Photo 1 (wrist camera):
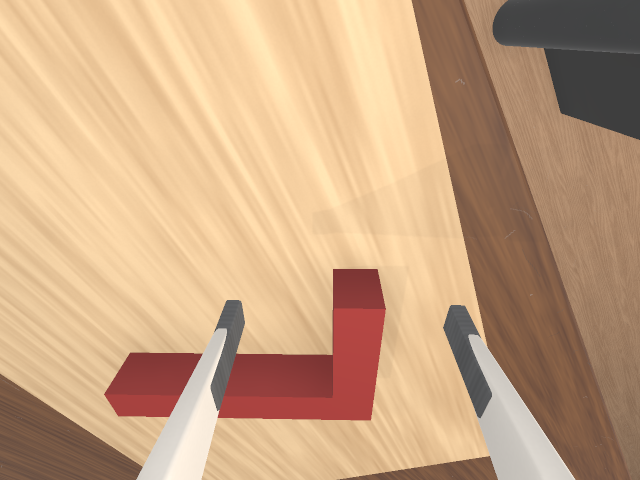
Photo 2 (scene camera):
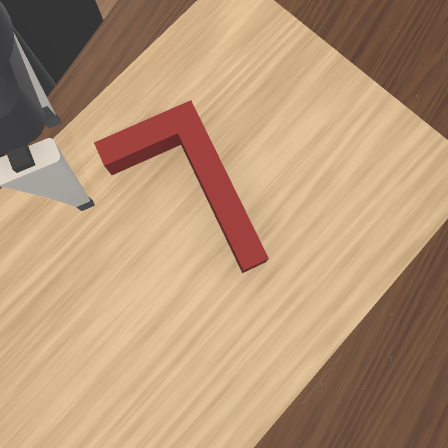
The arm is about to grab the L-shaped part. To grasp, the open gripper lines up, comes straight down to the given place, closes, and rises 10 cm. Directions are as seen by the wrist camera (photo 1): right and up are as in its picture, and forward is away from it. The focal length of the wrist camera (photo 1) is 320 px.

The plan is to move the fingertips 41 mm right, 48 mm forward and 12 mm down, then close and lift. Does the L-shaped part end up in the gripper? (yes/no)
no
